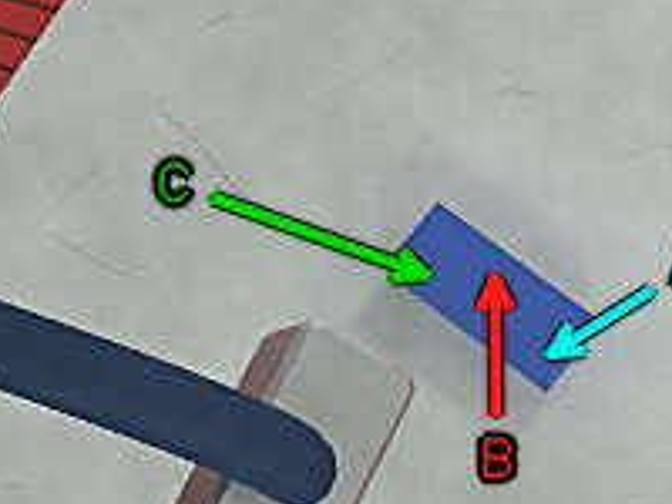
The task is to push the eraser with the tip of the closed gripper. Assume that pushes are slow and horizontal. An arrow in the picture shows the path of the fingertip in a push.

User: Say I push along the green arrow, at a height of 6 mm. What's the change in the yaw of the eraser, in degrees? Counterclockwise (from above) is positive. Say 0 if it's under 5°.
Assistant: 0

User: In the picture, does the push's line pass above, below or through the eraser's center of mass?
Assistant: Through it

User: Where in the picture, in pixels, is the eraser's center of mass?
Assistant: (491, 296)

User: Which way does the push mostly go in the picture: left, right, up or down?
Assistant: right

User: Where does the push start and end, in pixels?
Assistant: From (215, 198) to (424, 274)
